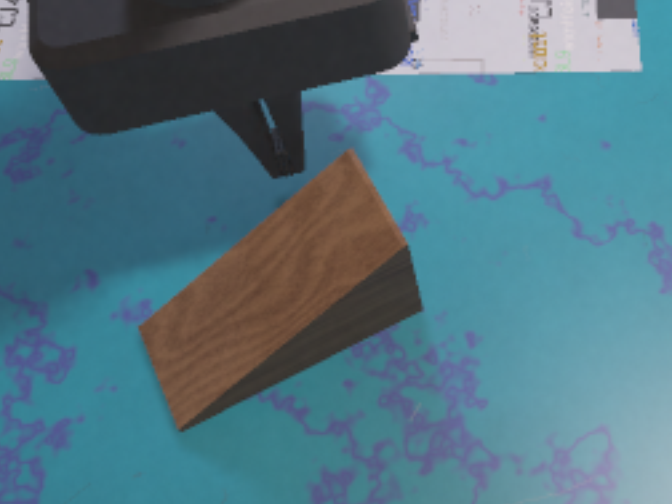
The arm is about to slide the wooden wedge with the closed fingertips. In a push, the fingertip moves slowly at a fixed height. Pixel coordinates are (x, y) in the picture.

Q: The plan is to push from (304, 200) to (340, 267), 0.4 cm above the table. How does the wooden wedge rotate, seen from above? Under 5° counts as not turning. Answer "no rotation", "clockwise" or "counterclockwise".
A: clockwise
